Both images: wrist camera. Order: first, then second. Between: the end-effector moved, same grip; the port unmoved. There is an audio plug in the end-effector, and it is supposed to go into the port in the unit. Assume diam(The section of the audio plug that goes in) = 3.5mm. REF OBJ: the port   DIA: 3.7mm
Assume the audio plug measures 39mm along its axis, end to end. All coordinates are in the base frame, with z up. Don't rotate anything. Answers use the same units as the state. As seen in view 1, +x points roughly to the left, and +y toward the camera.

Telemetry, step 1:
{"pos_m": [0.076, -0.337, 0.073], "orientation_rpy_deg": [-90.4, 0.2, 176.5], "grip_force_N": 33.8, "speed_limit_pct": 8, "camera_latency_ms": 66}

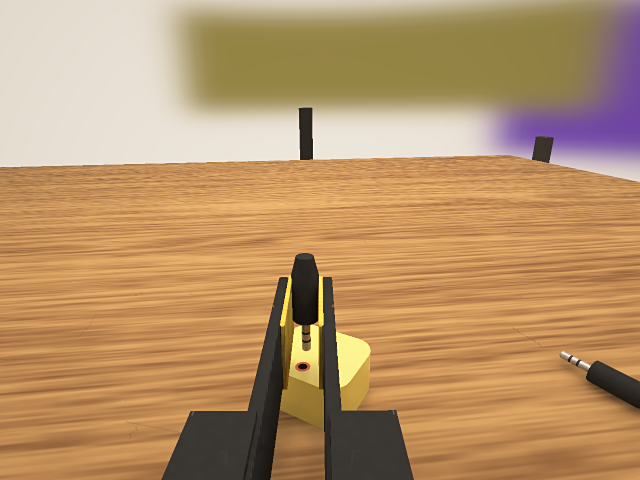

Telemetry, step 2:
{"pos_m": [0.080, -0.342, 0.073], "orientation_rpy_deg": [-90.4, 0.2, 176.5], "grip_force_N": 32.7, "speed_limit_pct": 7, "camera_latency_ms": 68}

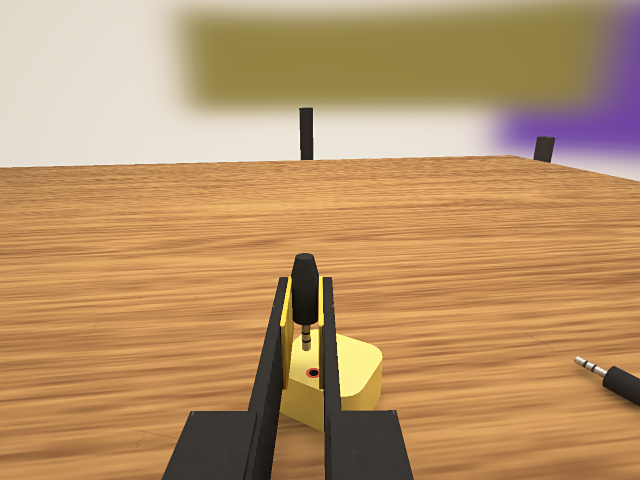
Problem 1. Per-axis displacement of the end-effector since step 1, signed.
[0.004, -0.005, 0.000]
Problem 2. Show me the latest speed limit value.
7%
